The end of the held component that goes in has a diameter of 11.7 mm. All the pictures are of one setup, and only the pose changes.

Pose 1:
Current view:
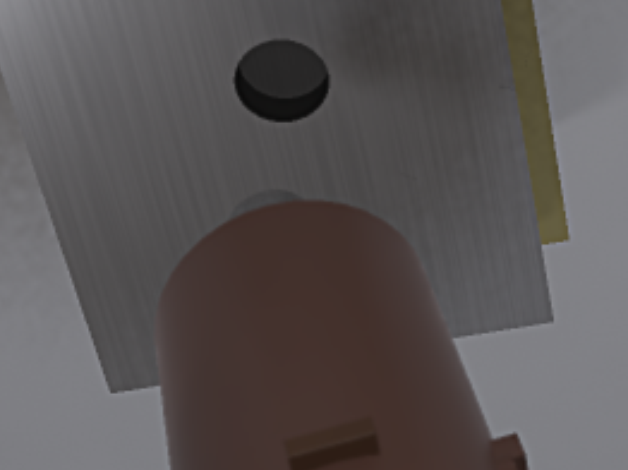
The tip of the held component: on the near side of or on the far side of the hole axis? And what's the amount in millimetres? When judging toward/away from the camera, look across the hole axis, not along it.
Far side, 5 mm
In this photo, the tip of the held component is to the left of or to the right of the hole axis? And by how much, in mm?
0 mm
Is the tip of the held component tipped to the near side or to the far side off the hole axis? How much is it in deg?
Far side, 4°

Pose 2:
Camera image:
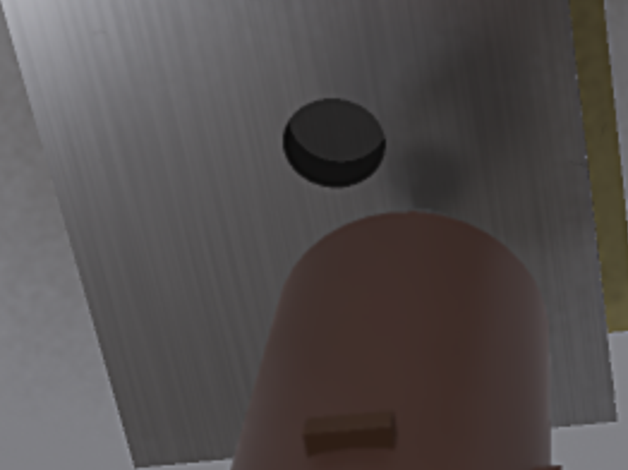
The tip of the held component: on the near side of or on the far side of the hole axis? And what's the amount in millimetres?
Far side, 9 mm
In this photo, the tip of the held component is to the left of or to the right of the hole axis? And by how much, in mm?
Right, 13 mm
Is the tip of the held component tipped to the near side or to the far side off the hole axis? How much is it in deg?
Far side, 4°

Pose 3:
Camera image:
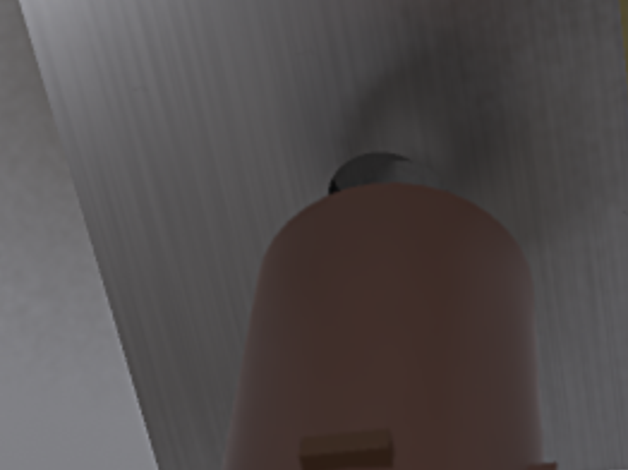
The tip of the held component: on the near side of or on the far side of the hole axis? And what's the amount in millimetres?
0 mm
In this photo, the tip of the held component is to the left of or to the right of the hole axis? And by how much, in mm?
Right, 3 mm
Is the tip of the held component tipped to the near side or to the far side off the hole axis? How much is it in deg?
Near side, 1°
